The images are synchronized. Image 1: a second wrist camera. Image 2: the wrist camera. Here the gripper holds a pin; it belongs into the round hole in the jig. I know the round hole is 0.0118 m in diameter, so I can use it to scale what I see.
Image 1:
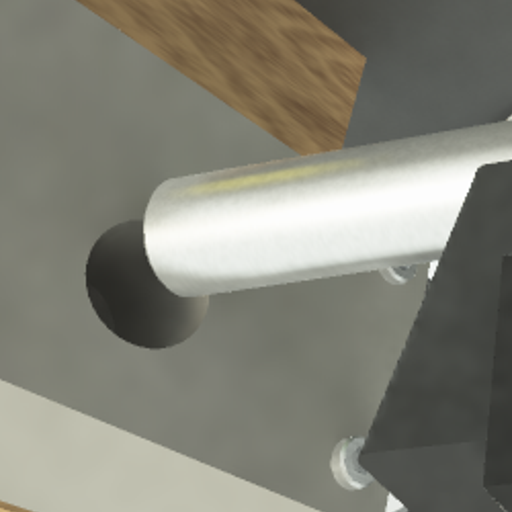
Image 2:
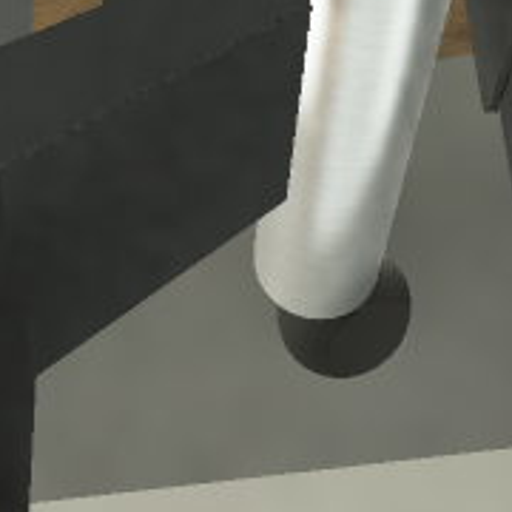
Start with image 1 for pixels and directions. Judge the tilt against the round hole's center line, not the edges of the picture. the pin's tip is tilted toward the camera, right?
yes
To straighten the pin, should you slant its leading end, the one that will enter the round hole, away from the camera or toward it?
away
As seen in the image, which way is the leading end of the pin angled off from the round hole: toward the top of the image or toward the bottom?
top
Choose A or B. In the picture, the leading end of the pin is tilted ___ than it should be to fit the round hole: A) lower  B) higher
B
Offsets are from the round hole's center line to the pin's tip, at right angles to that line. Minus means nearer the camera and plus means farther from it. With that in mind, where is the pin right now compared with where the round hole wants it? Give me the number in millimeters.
+1.5 mm
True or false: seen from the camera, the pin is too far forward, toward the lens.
False
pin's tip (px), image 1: [177, 238]
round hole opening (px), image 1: [150, 283]
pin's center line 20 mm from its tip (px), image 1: [390, 204]
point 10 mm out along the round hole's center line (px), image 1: [222, 248]
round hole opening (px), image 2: [342, 308]
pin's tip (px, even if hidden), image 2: [315, 262]
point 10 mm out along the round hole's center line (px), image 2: [308, 264]
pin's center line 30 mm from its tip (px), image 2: [350, 69]
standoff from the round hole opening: 4.0 mm
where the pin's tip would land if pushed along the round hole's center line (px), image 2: [328, 279]
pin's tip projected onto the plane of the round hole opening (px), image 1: [150, 252]
